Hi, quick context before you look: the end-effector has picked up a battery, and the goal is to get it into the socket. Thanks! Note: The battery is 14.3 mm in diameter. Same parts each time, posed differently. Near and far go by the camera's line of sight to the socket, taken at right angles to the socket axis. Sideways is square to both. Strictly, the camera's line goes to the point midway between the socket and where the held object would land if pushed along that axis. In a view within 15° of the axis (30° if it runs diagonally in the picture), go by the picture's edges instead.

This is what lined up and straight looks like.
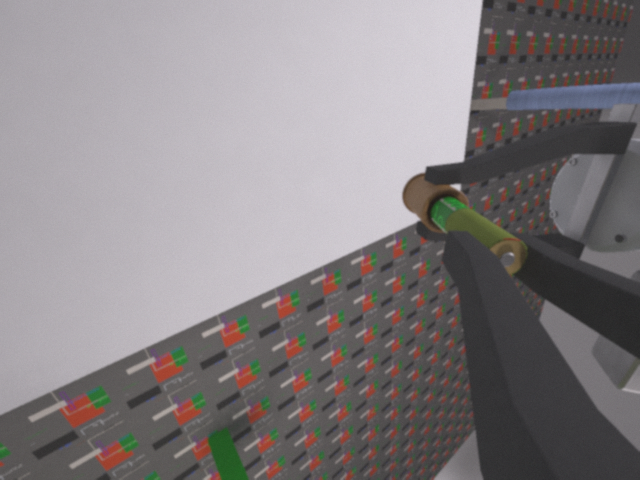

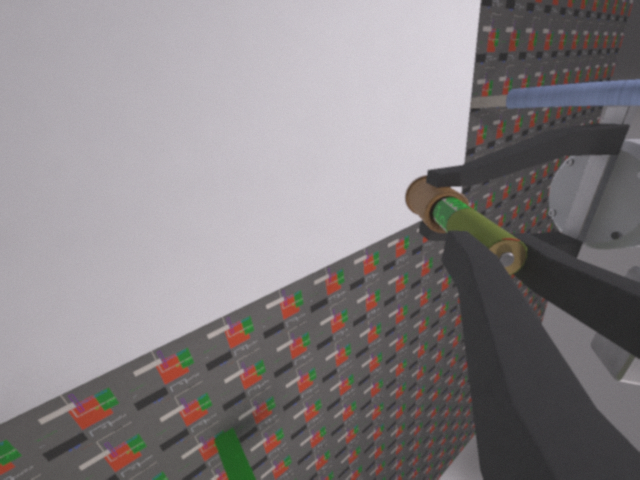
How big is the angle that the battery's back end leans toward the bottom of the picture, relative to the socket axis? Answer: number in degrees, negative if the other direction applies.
0
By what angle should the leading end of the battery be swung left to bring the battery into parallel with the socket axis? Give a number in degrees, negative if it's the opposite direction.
2
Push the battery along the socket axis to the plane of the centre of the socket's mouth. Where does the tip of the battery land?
(443, 207)
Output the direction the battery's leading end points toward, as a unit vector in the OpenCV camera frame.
[0.05, -0.39, 0.92]

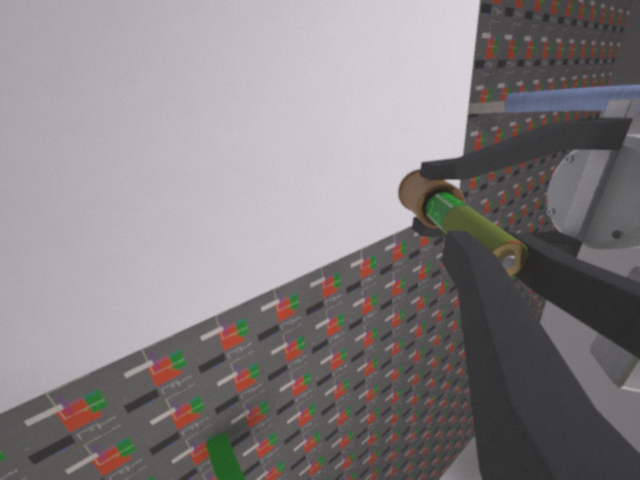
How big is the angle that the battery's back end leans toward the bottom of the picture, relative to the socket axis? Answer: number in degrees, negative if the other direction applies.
5
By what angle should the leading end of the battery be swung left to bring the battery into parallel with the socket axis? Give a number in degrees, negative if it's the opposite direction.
-4
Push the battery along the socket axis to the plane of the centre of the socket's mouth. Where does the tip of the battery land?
(440, 206)
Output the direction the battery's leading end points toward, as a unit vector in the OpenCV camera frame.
[-0.05, -0.45, 0.89]

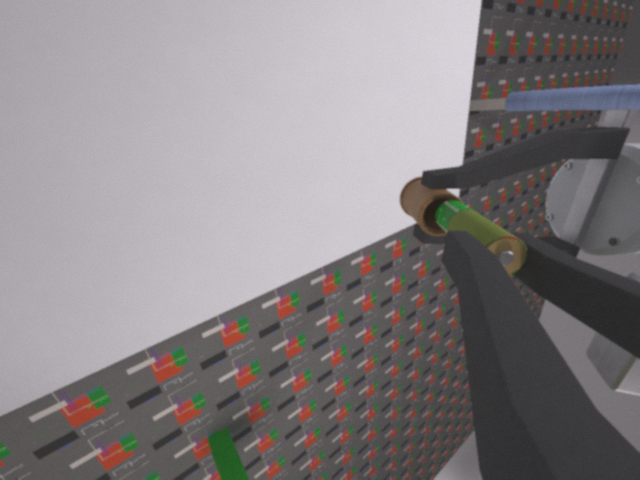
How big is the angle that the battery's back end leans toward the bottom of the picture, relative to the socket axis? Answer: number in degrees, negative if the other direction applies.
-2
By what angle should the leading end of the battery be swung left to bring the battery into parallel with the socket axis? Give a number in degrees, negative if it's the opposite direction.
3
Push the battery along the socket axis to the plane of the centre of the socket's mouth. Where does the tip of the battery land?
(448, 213)
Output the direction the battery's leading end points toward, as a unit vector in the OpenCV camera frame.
[0.08, -0.36, 0.93]

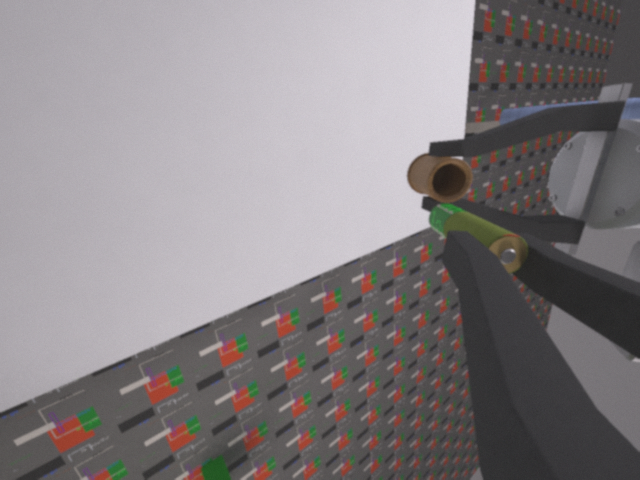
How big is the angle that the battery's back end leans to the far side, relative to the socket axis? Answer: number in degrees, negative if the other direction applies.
1
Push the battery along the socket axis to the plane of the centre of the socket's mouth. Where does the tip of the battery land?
(434, 212)
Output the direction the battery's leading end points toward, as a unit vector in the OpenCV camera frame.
[0.00, -0.32, 0.95]

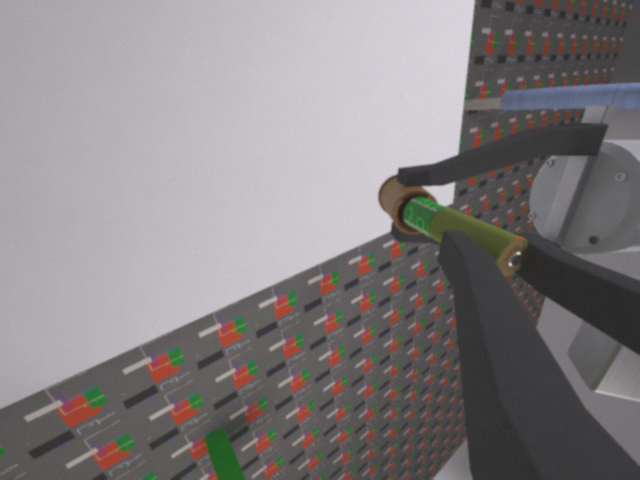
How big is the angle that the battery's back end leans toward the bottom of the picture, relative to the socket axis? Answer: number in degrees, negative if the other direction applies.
1
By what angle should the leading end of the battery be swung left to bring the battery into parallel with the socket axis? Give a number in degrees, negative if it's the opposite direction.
-22
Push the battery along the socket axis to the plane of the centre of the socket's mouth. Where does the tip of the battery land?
(414, 209)
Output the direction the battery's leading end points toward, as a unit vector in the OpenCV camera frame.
[-0.34, -0.39, 0.85]

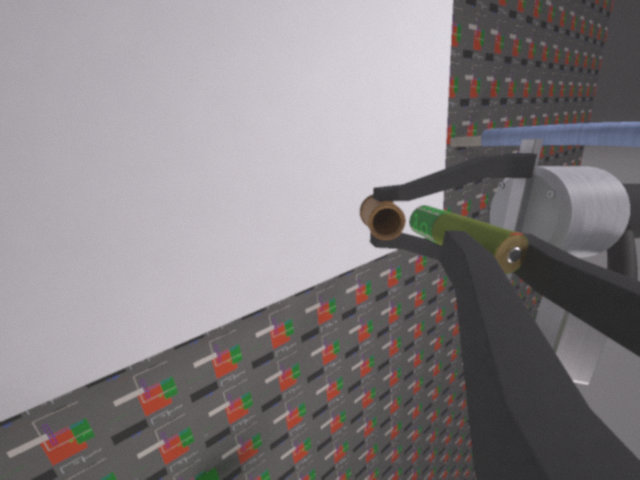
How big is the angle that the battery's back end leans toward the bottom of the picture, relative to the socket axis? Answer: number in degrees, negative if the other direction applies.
1
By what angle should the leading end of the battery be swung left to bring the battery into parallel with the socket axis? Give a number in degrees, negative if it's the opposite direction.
-16
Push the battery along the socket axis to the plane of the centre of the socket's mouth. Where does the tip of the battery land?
(405, 207)
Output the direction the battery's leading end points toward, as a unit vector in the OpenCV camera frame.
[-0.25, -0.29, 0.92]

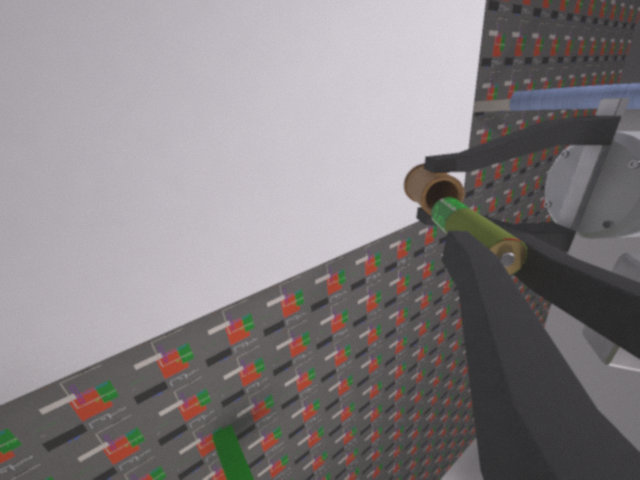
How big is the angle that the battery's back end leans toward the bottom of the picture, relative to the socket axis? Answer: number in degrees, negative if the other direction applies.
0
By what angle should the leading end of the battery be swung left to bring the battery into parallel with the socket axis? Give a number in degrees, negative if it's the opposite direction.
-1
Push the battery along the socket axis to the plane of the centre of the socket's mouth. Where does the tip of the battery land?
(435, 202)
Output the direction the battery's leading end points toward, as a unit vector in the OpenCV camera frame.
[0.02, -0.39, 0.92]
